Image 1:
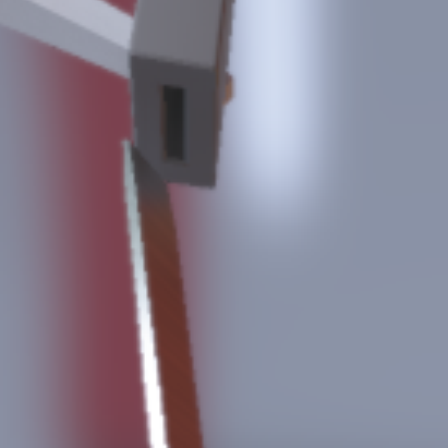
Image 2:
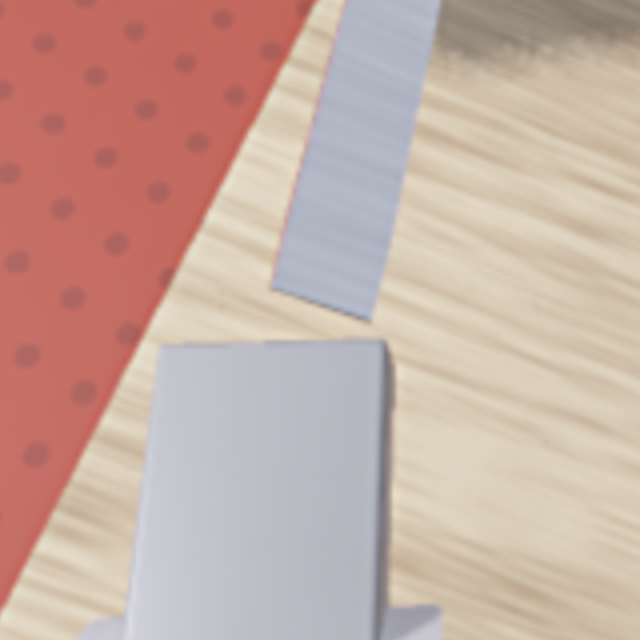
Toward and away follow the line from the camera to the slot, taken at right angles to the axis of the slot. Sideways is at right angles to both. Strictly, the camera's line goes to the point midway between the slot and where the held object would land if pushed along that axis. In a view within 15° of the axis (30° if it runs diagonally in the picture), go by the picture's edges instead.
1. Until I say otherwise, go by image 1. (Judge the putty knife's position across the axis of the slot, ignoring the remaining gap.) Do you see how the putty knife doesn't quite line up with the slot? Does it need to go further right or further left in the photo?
It needs to go further right.
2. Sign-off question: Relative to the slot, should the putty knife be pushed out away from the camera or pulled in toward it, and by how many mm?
In toward the camera, 4 mm
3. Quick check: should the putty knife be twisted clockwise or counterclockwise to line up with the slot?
clockwise
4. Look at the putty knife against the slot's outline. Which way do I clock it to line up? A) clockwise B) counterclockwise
A
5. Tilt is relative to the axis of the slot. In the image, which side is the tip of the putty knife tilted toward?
Left
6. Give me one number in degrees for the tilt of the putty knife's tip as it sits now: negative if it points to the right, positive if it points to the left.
+12°
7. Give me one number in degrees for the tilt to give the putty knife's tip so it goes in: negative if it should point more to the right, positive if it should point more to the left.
-12°
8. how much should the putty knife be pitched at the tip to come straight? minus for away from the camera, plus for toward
-6°
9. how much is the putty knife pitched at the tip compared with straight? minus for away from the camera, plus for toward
+6°
